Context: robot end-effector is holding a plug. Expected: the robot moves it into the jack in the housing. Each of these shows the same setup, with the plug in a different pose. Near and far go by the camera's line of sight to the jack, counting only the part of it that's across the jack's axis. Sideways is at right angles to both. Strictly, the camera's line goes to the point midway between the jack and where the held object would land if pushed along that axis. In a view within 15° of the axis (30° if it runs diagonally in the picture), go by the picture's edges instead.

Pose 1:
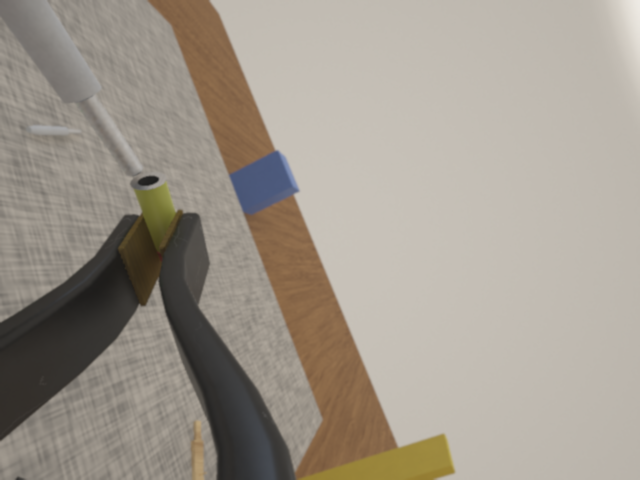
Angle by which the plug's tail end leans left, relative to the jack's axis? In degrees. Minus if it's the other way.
13
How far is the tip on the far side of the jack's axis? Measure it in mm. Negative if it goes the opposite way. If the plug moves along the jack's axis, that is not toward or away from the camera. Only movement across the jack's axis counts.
2.6
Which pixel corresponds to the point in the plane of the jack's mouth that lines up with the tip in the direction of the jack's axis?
(137, 177)

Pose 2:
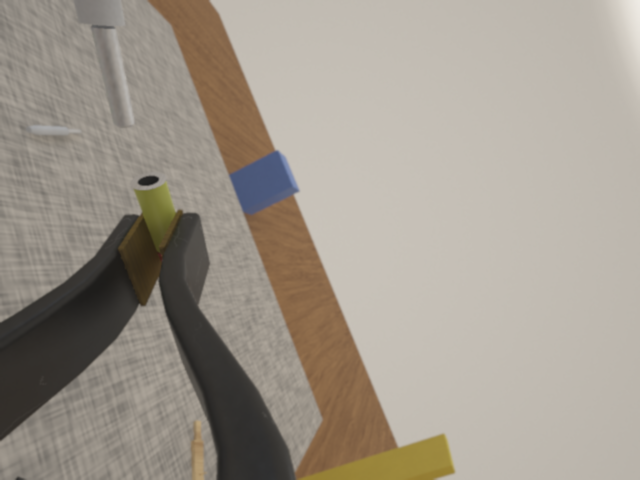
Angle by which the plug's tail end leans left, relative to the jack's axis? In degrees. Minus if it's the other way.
-7
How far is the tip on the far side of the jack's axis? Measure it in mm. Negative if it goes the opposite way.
2.8
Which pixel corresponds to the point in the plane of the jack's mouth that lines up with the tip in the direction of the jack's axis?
(142, 176)

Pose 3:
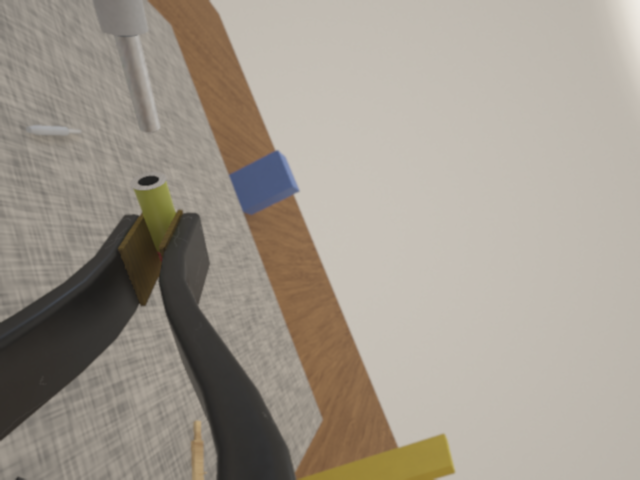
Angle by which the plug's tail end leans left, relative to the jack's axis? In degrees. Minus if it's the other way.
-2
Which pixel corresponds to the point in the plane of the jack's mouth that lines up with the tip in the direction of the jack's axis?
(165, 179)

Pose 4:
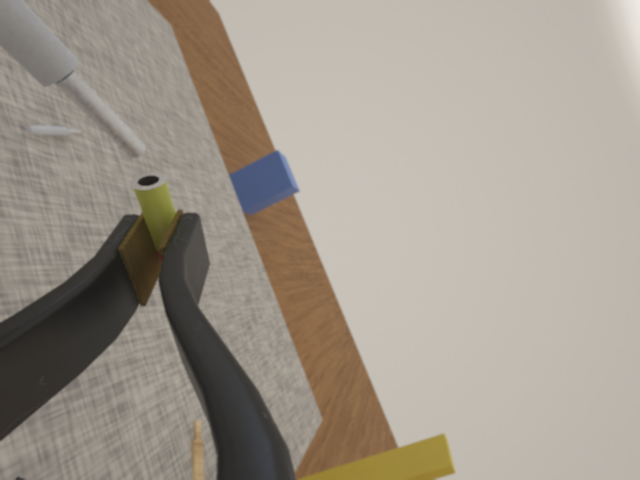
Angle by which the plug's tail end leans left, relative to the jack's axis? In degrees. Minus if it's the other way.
25
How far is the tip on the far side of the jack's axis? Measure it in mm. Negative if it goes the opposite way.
-1.4
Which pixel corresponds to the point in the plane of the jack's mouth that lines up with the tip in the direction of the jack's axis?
(150, 183)

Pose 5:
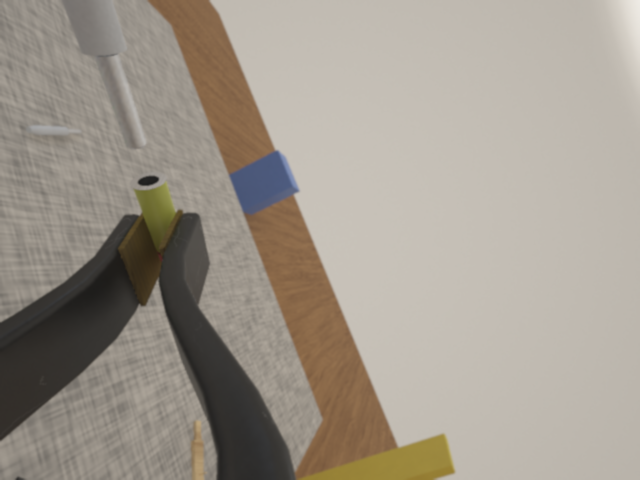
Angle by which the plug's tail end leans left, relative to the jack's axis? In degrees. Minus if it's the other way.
0
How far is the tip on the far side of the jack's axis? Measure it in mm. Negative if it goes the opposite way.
0.1
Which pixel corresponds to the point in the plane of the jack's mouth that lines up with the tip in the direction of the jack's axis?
(149, 180)

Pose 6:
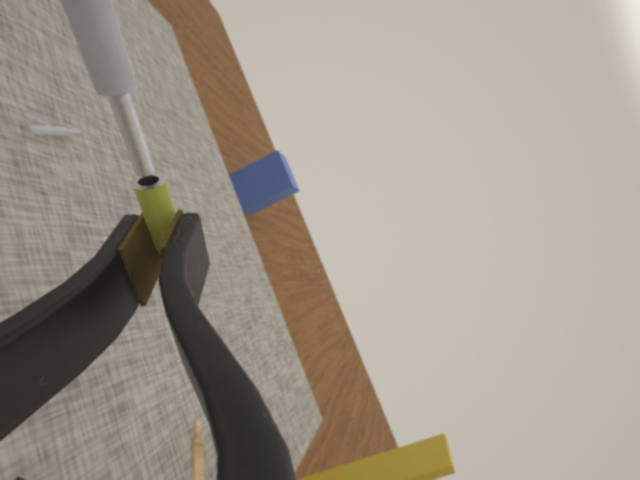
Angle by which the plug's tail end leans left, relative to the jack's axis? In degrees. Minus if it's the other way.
0
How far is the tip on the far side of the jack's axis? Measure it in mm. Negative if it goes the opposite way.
0.0
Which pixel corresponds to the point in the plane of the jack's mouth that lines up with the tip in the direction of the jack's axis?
(148, 180)

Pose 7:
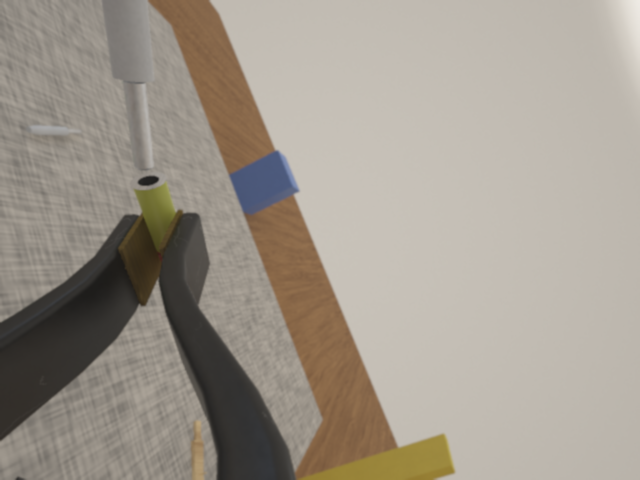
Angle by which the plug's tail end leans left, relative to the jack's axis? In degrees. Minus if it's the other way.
-11
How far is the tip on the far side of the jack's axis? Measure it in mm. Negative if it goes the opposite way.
0.1
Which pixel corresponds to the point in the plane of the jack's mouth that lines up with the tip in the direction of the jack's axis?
(148, 180)

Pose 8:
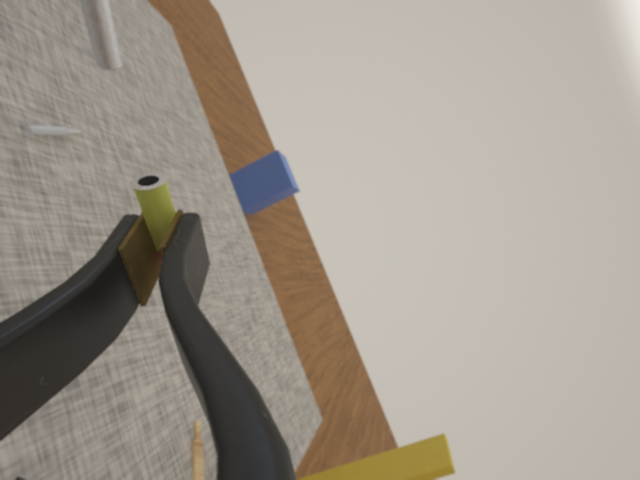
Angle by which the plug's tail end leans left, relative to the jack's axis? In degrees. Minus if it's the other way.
-5
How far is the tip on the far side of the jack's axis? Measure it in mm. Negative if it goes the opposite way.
-1.5
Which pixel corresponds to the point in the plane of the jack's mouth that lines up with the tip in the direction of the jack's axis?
(150, 184)
